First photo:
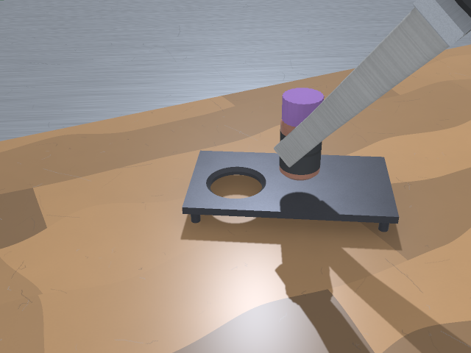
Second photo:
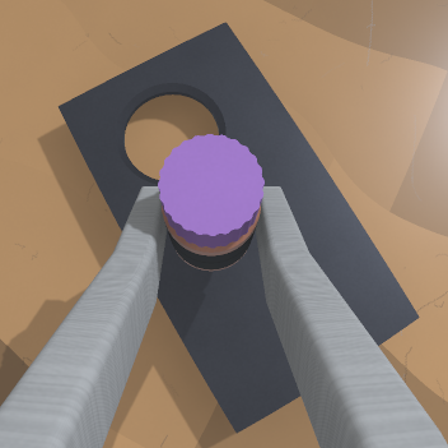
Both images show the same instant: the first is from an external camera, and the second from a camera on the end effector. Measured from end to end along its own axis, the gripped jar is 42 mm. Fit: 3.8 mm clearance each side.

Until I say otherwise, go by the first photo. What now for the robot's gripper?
Move the gripped jar 33.1 mm left and 7.0 mm to the far side. Then guide it straight in.
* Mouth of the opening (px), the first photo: [236, 182]
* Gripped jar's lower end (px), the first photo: [299, 171]
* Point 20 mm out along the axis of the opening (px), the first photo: [235, 149]
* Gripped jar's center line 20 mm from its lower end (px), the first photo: [301, 137]
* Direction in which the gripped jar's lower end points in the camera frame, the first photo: [0.02, 0.85, 0.52]
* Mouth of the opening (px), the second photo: [170, 132]
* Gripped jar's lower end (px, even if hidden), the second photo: [211, 231]
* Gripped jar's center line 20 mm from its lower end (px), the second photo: [211, 212]
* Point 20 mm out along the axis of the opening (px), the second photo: [165, 103]
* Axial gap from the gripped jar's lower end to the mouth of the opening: 11.1 mm
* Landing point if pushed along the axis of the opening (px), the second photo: [211, 240]
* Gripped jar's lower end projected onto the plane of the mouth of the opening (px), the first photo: [298, 190]
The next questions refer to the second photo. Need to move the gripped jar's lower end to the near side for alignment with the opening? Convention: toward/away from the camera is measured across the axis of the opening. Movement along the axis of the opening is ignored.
No
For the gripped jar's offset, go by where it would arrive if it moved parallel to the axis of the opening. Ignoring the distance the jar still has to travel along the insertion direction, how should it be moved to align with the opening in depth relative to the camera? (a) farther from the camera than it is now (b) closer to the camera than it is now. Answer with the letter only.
a
